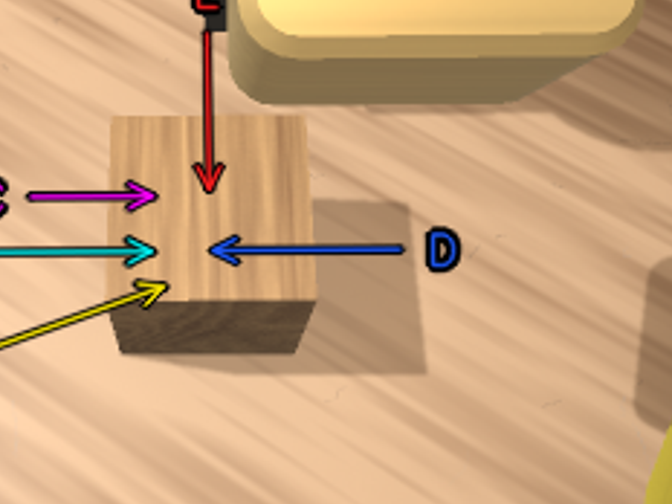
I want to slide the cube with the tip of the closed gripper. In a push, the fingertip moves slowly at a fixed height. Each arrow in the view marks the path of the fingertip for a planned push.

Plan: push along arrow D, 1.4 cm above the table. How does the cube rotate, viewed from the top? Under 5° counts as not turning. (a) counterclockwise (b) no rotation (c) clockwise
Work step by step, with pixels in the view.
The push goes from (400, 249) to (213, 250).
In the view, it goes mostly left.
The center of mass is at (208, 241). Projected to the push's height, it's at (207, 251).
The push's line passes through the center of mass.
Pushing left, through the center of mass, slides it with almost no turn.
Answer: b
